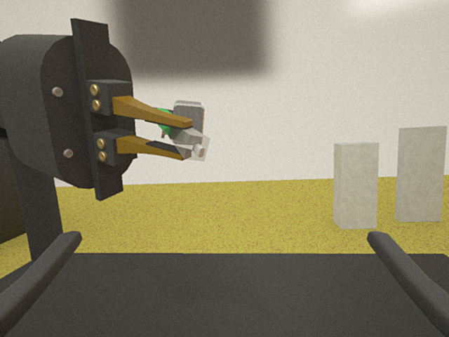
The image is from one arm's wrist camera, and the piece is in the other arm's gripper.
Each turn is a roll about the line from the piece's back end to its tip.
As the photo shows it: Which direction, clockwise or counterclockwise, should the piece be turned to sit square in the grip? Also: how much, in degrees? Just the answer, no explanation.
13° counterclockwise
